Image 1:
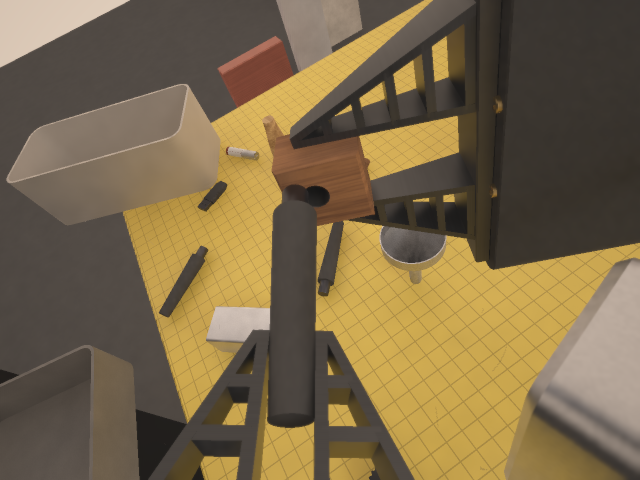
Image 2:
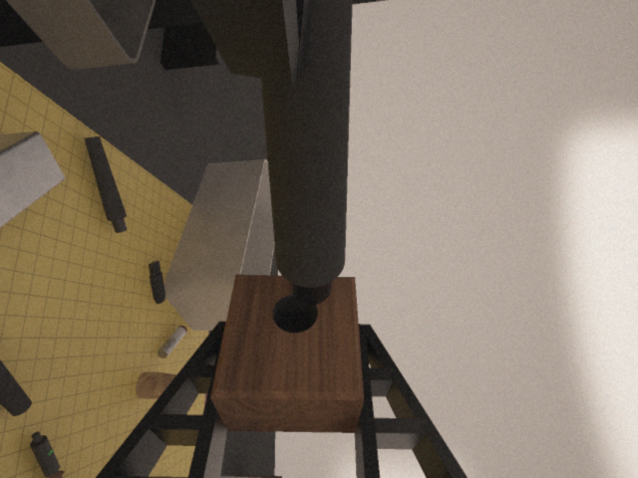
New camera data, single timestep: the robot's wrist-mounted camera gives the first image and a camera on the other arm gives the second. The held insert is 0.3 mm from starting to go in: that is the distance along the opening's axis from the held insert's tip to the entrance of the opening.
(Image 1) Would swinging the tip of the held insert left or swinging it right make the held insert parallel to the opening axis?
right
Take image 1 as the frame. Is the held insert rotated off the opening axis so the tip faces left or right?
left
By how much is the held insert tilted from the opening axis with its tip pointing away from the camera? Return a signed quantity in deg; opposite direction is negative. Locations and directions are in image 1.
-1
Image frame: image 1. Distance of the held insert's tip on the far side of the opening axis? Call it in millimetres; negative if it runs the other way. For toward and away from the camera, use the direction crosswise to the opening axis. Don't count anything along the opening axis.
-1.1
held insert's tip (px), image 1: [295, 194]
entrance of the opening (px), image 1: [315, 196]
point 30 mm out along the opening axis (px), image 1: [314, 262]
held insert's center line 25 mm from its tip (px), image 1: [294, 247]
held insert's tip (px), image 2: [311, 288]
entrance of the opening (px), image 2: [295, 312]
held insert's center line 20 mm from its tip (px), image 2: [309, 231]
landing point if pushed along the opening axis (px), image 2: [311, 289]
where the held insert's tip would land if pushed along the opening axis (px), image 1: [295, 193]
